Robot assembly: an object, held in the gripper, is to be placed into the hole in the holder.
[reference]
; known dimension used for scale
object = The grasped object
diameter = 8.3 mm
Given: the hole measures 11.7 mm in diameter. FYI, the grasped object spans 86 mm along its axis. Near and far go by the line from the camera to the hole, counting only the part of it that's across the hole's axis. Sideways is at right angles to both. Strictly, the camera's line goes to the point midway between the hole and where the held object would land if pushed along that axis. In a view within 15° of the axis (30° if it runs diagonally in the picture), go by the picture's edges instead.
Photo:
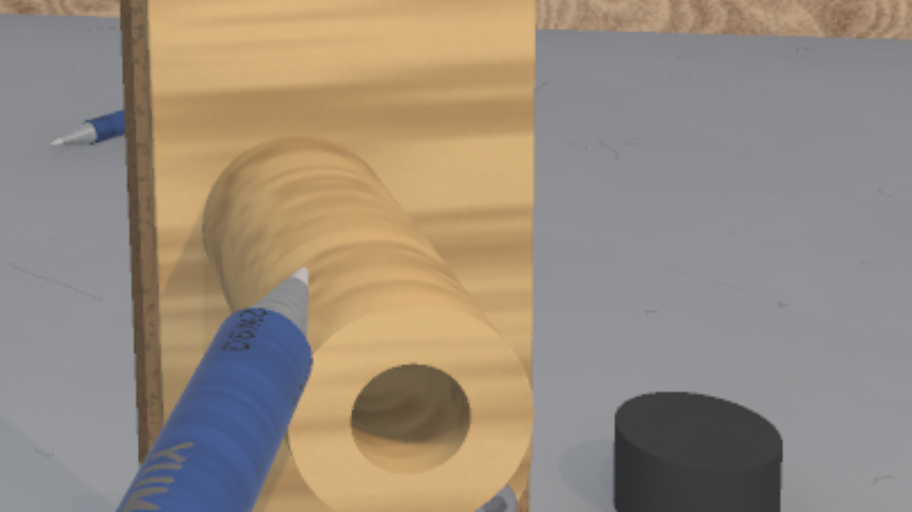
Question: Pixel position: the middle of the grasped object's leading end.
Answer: [304, 271]
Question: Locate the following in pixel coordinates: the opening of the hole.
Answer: [410, 419]
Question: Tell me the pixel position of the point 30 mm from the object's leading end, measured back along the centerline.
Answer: [223, 434]
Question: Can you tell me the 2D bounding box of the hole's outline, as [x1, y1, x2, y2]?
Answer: [351, 364, 470, 474]
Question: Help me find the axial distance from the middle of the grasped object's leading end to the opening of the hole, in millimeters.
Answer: 1.6 mm
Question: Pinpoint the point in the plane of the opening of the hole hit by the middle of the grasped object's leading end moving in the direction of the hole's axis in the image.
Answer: [300, 264]
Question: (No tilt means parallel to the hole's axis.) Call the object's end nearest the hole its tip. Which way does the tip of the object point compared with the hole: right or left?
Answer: Right
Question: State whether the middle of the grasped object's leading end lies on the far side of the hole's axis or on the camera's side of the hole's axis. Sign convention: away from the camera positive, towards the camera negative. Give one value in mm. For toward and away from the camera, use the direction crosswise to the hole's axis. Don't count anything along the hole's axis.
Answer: -19.6
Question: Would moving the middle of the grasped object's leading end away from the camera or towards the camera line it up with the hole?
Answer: away
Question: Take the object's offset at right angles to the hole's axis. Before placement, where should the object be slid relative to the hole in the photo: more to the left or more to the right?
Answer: It should be slid more to the right.
